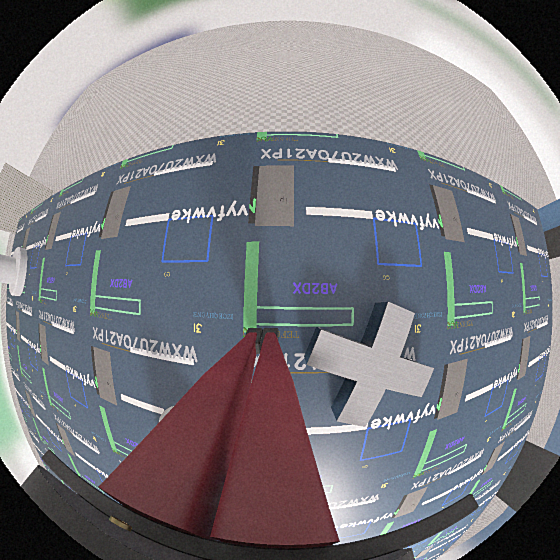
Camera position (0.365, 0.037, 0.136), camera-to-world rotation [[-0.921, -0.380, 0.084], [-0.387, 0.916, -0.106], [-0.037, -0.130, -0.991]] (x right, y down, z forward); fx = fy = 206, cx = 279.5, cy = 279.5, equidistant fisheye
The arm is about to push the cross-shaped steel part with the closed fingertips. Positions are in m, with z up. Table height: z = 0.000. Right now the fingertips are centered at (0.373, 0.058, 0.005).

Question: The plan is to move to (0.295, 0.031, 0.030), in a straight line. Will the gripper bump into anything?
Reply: Yes

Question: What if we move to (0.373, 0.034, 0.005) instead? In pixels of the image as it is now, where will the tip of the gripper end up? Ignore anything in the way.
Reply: (278, 297)
